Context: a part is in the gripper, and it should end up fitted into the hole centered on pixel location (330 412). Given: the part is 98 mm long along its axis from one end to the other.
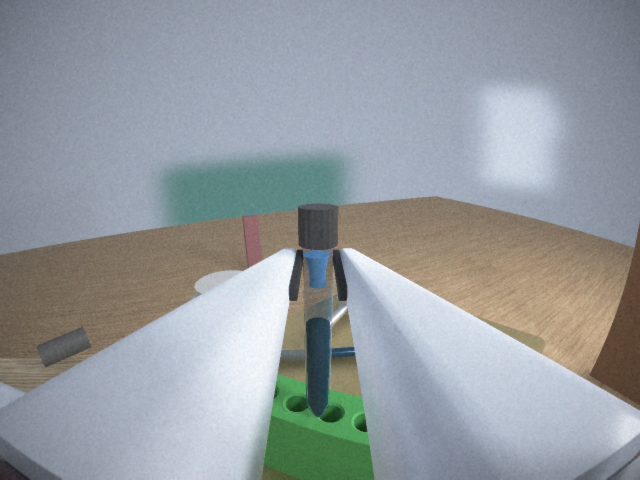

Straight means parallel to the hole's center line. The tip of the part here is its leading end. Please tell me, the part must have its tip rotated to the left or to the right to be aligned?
To the right.
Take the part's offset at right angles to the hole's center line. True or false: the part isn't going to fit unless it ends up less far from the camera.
False
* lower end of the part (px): [318, 416]
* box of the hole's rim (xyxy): [318, 403, 342, 421]
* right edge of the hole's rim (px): [342, 411]
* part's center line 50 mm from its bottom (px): [318, 332]
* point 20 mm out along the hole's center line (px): [329, 385]
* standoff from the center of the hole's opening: 3 mm
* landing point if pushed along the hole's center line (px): [318, 420]
